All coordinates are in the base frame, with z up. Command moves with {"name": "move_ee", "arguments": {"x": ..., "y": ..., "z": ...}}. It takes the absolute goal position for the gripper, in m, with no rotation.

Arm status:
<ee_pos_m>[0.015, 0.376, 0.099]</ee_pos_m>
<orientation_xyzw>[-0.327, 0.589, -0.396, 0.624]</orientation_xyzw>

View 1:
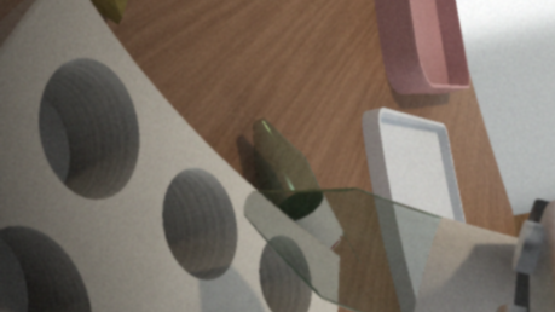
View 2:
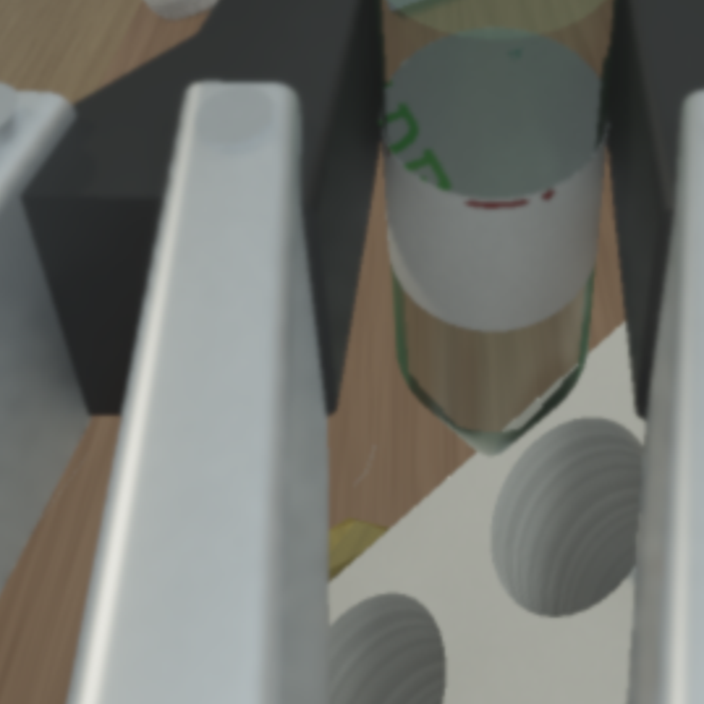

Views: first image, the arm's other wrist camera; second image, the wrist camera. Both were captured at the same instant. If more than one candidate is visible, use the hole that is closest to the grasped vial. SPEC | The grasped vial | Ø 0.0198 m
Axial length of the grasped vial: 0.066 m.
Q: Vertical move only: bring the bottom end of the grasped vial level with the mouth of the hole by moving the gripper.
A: {"name": "move_ee", "arguments": {"x": 0.015, "y": 0.376, "z": 0.084}}
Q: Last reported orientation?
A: [-0.327, 0.589, -0.396, 0.624]
